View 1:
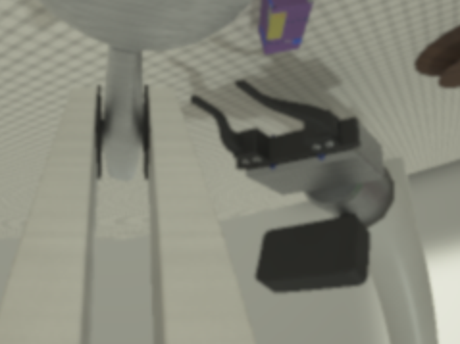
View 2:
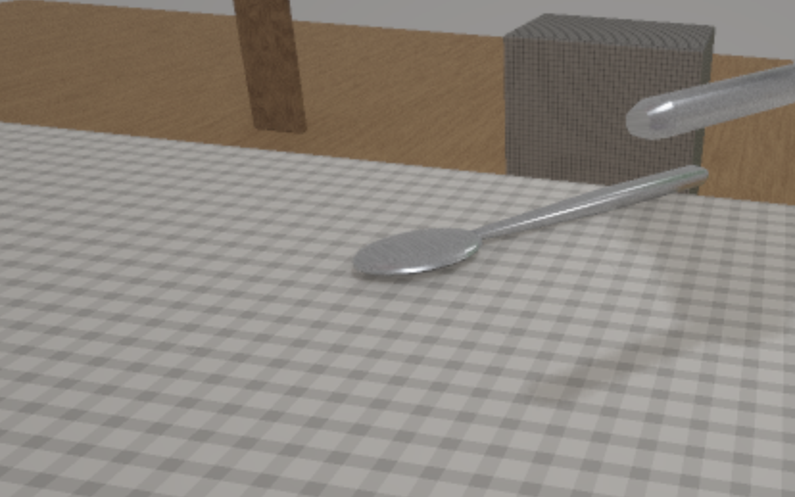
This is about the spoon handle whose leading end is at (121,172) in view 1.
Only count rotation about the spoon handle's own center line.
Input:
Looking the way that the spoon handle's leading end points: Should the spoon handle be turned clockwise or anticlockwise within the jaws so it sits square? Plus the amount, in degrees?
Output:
anticlockwise, 13 degrees
